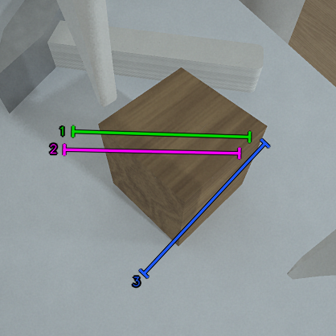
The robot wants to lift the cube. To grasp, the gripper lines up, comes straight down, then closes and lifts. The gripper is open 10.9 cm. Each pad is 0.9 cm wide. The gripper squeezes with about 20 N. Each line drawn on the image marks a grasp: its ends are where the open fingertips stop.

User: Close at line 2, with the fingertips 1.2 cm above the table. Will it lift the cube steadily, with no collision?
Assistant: No.
